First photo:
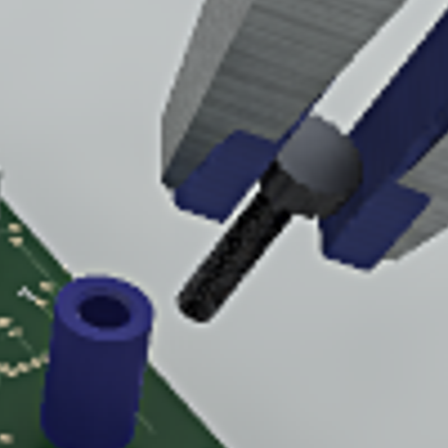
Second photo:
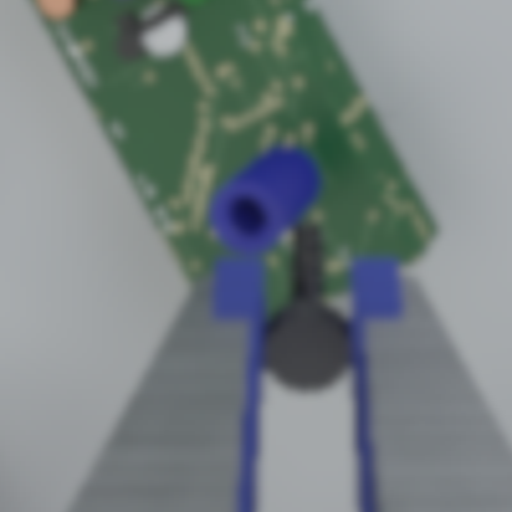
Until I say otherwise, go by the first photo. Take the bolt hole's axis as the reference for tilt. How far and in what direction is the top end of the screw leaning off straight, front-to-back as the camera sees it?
8° toward the camera
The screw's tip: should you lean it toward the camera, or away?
toward
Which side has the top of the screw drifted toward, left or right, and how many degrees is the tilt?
Right, 19°
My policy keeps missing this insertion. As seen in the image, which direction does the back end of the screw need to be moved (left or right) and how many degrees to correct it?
Left, 19 degrees
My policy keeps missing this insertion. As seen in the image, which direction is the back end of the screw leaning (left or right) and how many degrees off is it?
Right, 19 degrees
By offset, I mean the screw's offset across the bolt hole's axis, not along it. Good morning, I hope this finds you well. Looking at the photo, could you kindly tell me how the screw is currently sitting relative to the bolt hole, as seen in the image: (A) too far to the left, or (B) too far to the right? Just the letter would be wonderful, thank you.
B
